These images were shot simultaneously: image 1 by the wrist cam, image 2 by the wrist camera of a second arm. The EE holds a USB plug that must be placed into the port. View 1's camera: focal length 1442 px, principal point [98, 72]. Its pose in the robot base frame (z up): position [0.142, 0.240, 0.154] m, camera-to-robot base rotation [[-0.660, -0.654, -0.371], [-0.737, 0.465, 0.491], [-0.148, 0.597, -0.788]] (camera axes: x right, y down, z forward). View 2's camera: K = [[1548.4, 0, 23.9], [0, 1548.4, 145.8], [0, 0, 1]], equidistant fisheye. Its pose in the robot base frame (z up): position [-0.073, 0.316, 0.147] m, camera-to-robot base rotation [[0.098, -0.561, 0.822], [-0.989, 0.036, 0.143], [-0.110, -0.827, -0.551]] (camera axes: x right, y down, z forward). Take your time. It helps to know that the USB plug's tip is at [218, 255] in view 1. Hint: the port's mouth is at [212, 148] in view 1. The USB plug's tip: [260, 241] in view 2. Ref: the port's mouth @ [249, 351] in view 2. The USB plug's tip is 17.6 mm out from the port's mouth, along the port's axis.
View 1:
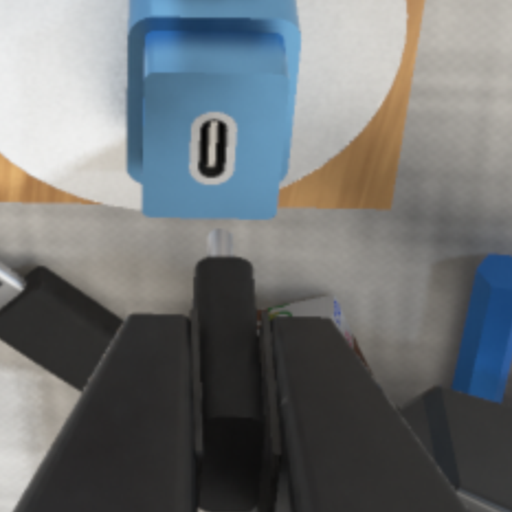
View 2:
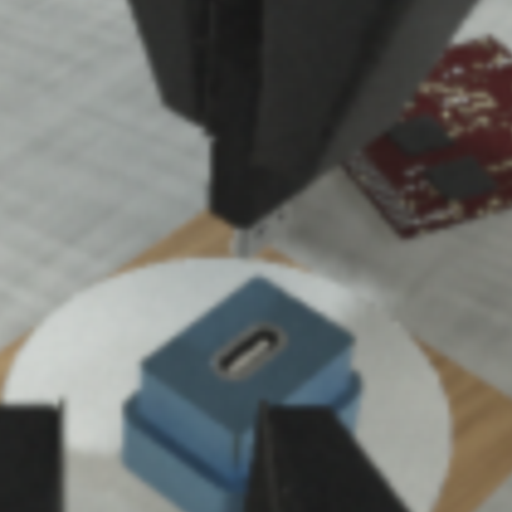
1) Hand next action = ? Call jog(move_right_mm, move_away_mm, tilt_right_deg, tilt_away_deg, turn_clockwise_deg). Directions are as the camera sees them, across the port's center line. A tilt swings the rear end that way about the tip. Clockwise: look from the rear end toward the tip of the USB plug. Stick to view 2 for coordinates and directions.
jog(0.0, 0.0, 0, 0, 0)
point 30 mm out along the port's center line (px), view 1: [222, 342]
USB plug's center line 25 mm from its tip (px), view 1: [228, 445]
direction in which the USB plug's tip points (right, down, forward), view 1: [0.03, -0.60, 0.80]
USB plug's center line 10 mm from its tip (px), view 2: [266, 171]
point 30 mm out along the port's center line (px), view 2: [268, 154]
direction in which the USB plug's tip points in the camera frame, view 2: [0.03, 0.78, 0.62]
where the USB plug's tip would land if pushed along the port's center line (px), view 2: [249, 351]
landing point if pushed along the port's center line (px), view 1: [212, 148]
